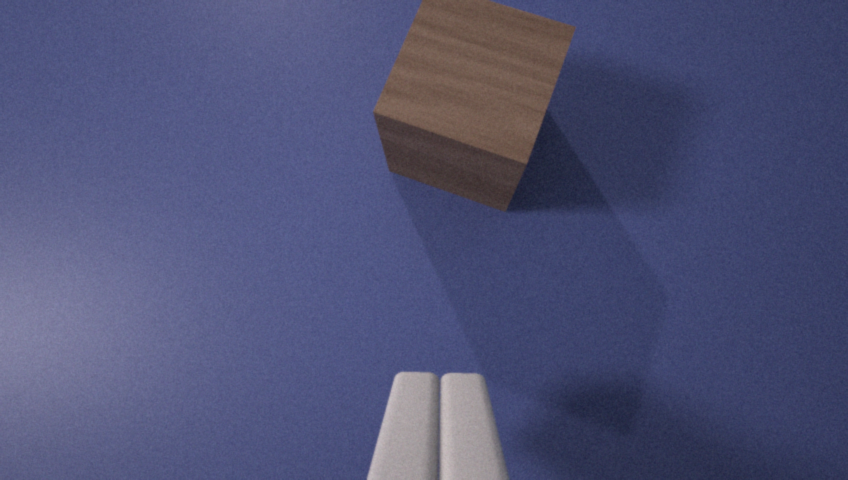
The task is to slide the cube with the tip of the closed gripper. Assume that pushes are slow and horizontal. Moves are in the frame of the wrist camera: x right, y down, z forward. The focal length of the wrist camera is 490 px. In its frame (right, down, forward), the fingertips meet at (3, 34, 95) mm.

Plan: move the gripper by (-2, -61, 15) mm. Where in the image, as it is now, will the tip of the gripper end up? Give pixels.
(429, 119)

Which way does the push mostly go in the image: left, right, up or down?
up

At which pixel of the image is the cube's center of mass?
(471, 107)

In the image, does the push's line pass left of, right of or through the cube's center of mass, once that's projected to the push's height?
Left of it

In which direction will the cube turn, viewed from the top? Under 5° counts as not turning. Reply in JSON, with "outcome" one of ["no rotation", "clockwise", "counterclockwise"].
{"outcome": "clockwise"}
